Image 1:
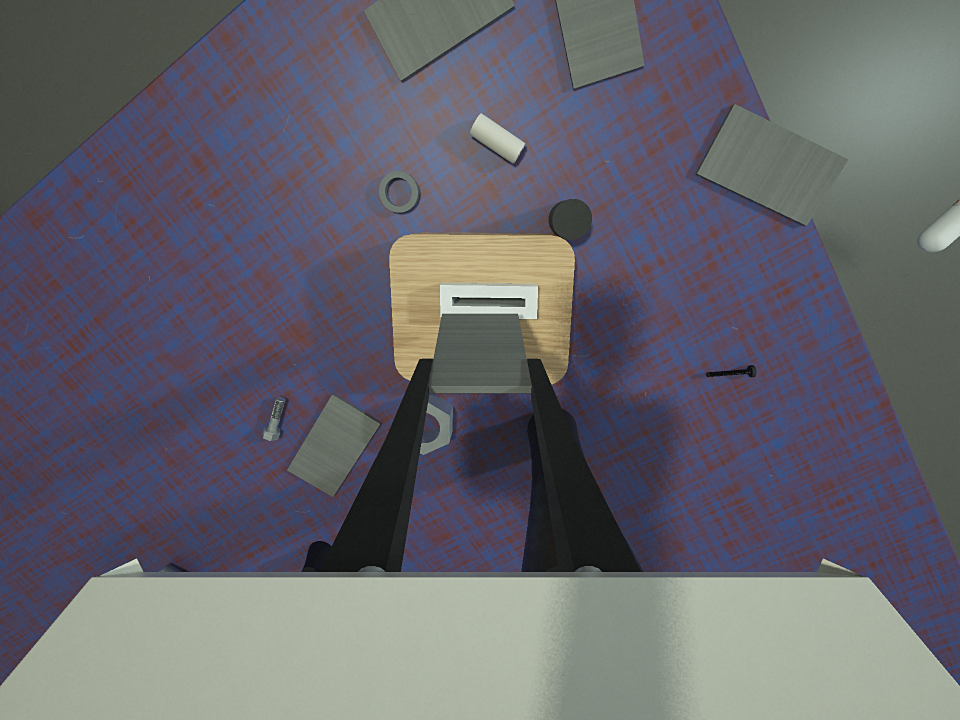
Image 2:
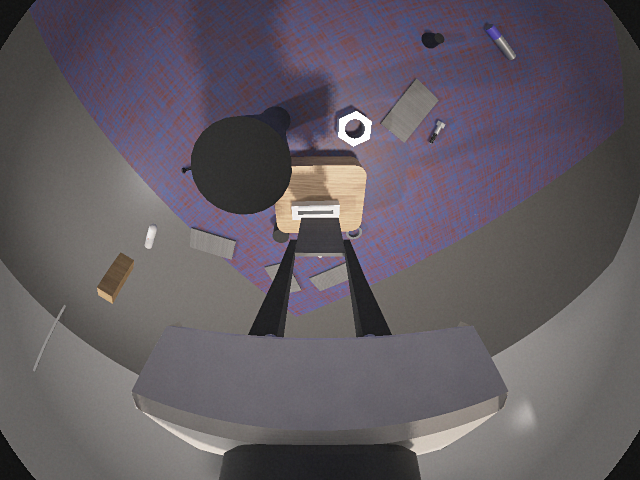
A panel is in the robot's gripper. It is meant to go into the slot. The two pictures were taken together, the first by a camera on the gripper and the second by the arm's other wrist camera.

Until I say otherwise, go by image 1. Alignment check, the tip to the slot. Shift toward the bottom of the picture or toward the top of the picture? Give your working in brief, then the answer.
Tip at (479, 316), slot at (488, 302)
Gap along the axis ≈ 18.0 mm
Pushed straight in, it lands at (482, 309)
Its miss has a component of 7.2 px toward the bottom of the picture
Scale that way ≈ 1.95 px/mm
Offset = 7.2 / 1.95 = 3.7 mm
Answer: up
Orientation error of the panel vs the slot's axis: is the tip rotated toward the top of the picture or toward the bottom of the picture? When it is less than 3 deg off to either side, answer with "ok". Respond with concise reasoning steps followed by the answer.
Tip at (479, 316)
50 mm back along its center line: (479, 367)
If it were straight, that would be at (471, 344)
The difference has a component of 22.9 px toward the bottom of the picture
At about 2.56 px/mm, that's 22.9 / 2.56 = 8.9 mm
Its rear end leans asin(8.9 / 50) = 10° that way, so its tip points toward the top of the picture
Answer: up
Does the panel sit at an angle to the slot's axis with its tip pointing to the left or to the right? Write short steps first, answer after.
Tip at (479, 316)
50 mm back along its center line: (479, 367)
If it were straight, that would be at (471, 344)
The difference has a component of 8.1 px to the right
At about 2.67 px/mm, that's 8.1 / 2.67 = 3.0 mm
Its rear end leans asin(3.0 / 50) = 3° that way, so its tip points to the left
Answer: left
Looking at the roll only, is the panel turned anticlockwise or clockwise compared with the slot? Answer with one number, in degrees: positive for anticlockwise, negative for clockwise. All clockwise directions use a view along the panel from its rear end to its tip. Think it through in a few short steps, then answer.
Across its tip, its midline runs from (442, 316) to (517, 316)
Matched to the slot, that would run from (442, 316) to (517, 316)
So it's rolled about 0°
Answer: 0
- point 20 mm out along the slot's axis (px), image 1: (486, 309)
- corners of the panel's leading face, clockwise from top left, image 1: (441, 313), (518, 313), (517, 319), (442, 319)
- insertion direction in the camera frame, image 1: [0.06, -0.30, 0.95]
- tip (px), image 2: (319, 218)
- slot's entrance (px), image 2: (315, 212)
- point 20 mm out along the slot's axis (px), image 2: (316, 223)
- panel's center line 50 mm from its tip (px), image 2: (319, 243)
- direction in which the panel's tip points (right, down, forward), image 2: [0.00, -0.46, 0.89]
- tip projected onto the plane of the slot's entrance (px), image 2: (318, 209)
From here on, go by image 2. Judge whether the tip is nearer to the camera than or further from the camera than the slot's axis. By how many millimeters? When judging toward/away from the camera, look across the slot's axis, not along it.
nearer, 3.4 mm
